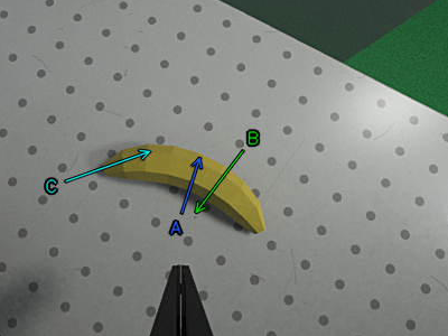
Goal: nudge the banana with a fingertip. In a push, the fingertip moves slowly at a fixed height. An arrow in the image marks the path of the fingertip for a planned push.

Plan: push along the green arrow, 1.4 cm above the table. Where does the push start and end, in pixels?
From (242, 150) to (196, 212)

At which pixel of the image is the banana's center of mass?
(189, 177)

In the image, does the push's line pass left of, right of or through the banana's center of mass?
Right of it

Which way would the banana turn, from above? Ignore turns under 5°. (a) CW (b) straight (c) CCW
a
